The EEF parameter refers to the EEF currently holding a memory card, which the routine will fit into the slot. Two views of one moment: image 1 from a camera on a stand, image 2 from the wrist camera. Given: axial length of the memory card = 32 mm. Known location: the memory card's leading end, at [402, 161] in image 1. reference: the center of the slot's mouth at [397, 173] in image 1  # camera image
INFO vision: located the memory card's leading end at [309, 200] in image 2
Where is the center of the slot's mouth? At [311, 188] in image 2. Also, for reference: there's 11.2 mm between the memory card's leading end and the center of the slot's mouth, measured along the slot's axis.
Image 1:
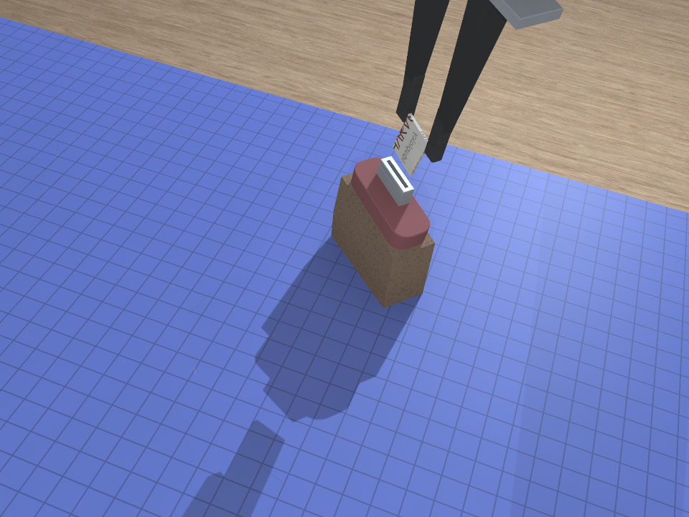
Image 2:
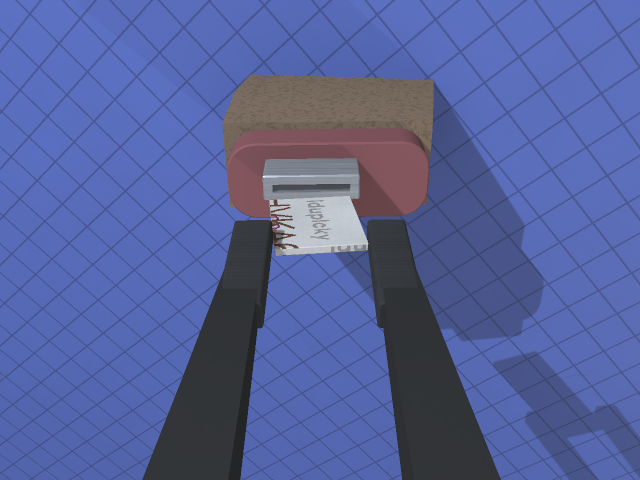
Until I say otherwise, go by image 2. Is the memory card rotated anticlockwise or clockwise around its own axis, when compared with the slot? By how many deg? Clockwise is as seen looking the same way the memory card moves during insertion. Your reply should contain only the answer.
0.5° clockwise
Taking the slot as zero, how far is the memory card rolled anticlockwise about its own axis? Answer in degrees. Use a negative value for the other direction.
-0.5
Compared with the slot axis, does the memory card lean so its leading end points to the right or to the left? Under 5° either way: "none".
Left
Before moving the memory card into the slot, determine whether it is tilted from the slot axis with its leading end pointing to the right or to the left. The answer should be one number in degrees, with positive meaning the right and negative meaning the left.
-6.3
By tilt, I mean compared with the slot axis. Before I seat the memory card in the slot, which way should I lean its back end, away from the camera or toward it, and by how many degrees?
Away from the camera, by 3.2 degrees.
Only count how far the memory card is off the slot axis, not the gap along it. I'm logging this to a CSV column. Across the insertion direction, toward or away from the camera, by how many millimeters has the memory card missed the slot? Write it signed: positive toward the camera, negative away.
1.0
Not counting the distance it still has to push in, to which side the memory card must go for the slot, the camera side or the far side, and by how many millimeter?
To the far side, 1.0 mm.
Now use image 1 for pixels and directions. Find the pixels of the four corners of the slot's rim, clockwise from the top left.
[386, 160], [389, 159], [408, 187], [405, 188]
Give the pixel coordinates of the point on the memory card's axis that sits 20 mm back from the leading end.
[412, 141]
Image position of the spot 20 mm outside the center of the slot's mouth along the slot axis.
[404, 152]
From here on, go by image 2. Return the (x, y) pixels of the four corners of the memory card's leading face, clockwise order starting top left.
[269, 199], [349, 195], [349, 202], [269, 206]
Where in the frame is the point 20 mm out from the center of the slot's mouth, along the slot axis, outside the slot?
[310, 217]
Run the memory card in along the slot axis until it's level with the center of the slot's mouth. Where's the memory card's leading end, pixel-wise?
[310, 185]
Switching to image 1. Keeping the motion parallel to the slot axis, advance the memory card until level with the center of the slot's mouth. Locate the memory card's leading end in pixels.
[398, 172]
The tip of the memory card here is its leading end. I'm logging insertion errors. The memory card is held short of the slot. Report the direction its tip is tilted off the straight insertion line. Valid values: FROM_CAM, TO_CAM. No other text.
FROM_CAM
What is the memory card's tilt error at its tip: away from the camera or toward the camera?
The tip is off by 2.6° away from the camera.
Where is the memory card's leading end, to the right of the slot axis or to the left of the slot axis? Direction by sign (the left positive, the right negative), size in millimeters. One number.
-0.5
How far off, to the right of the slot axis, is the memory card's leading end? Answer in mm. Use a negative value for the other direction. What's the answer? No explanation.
0.5
